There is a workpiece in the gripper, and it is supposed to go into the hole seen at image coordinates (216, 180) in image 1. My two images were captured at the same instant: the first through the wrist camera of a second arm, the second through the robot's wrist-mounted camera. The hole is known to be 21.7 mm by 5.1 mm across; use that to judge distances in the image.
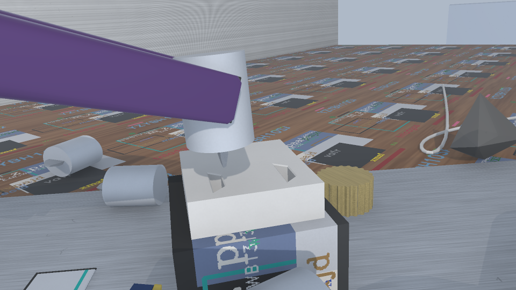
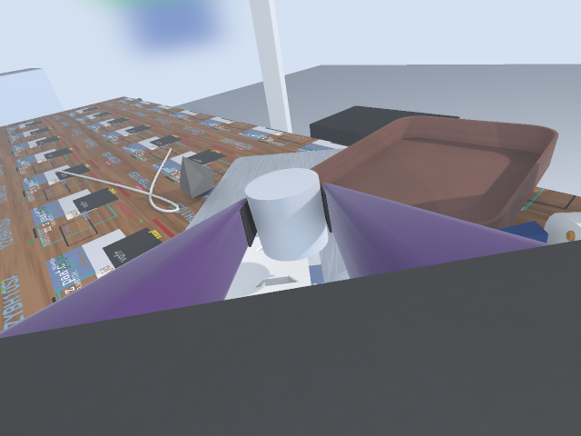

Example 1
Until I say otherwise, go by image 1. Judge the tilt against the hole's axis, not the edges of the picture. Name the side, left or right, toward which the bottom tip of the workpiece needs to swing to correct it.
left

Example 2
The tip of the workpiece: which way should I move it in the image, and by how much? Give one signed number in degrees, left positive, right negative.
3°

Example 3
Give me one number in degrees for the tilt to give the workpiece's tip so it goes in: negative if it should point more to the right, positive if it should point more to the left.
+3°

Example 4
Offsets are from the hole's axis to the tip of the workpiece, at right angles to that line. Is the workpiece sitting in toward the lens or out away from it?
in

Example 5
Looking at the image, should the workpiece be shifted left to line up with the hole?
Yes

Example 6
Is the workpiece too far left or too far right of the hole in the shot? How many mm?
Right, 3.4 mm

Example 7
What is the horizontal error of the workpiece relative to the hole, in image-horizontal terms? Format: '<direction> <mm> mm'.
right 3.4 mm

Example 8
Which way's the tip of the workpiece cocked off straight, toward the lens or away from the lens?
Toward

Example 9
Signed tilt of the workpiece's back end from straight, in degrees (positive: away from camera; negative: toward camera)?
+3°
